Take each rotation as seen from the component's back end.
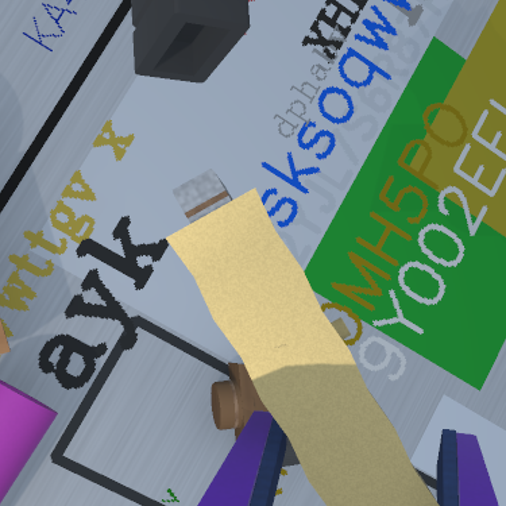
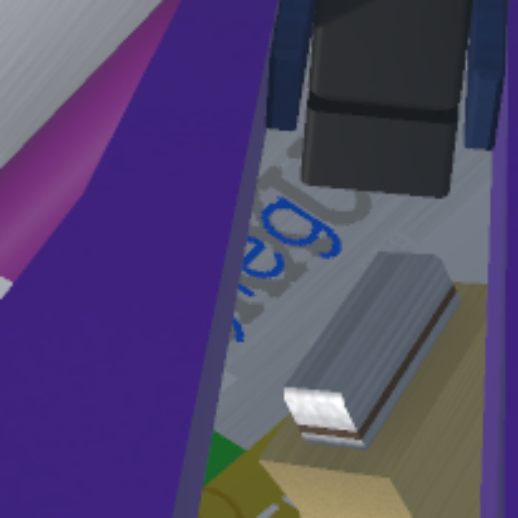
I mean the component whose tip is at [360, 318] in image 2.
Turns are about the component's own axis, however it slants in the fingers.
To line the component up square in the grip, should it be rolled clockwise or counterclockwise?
counterclockwise
